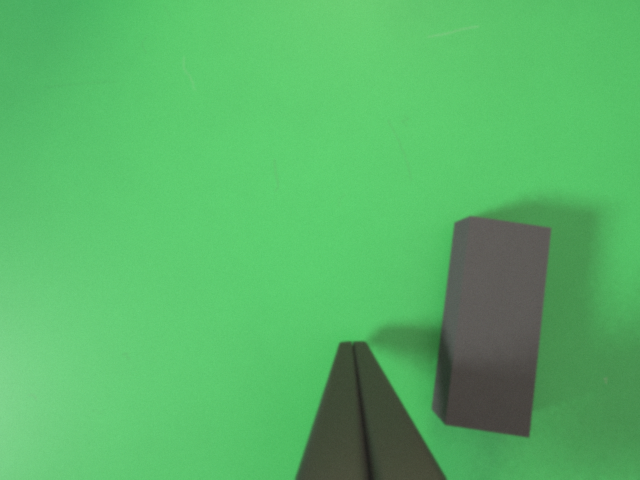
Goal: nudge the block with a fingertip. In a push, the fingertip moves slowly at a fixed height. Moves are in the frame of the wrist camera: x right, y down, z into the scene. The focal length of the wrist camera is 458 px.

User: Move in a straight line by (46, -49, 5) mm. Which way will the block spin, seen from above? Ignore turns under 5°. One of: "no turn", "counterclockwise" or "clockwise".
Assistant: clockwise

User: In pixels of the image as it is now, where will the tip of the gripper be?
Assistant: (504, 181)
